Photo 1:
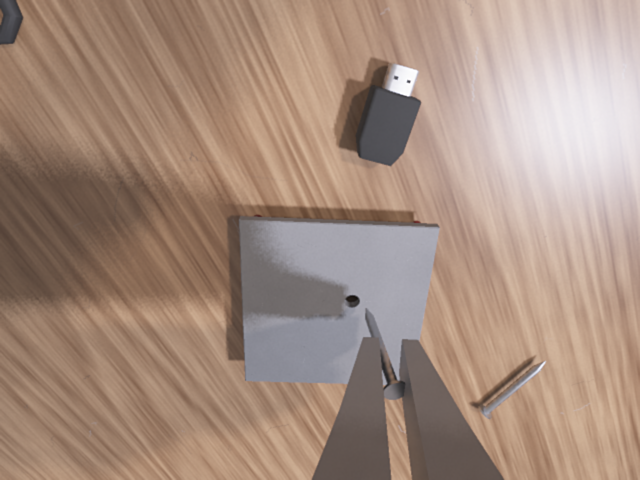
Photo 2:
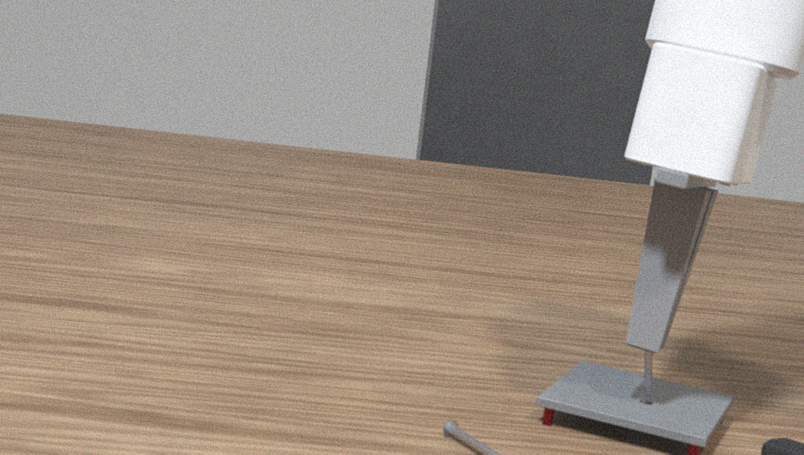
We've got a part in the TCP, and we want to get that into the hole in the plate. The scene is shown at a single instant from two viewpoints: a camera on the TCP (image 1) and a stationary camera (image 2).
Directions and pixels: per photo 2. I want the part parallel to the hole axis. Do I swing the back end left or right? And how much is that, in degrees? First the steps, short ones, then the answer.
Tip at (647, 393)
20 mm back along its center line: (648, 353)
If it were straight, that would be at (654, 353)
The difference has a component of 5.5 px left
At about 2.16 px/mm, that's 5.5 / 2.16 = 2.5 mm
Its back end leans asin(2.5 / 20) = 7° that way, so its tip points right
So: right, 7°

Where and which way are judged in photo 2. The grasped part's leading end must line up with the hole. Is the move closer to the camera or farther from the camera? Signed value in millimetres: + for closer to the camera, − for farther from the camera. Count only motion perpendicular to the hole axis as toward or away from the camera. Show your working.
Photo 2: tip at (647, 393), hole at (646, 402)
Photo 1: tip at (366, 308), hole at (352, 301)
Let g be the gap along the axis, d the offset away from photo 2's camera, and s the offset to the right in photo 2
s ≈ 0.0 mm
In photo 2 it looks 4.6 mm out along the axis: 0.96 g + 0.3 d = 4.6
In photo 1 it looks 5.1 mm across the axis (right is positive): -1.0 d + 0.02 s = 5.1
Solving: g = 6.4 mm, d = -5.1 mm
So: -5.1

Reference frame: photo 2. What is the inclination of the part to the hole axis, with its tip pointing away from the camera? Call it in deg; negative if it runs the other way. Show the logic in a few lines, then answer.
If it were straight, the part would be seen about 73° from end-on
It's seen about 67° from end-on
Its back end leans 73 - 67 = 6° closer to the camera, so its tip points farther from the camera
So: 6
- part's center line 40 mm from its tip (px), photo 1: (394, 389)
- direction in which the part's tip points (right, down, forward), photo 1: [-0.14, -0.52, 0.85]
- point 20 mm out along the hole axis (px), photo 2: (652, 363)
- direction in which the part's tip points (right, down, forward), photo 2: [0.04, 0.96, 0.27]
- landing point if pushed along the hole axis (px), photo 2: (645, 405)
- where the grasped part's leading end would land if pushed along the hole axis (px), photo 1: (364, 299)

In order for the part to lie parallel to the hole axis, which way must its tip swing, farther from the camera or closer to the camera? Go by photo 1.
farther
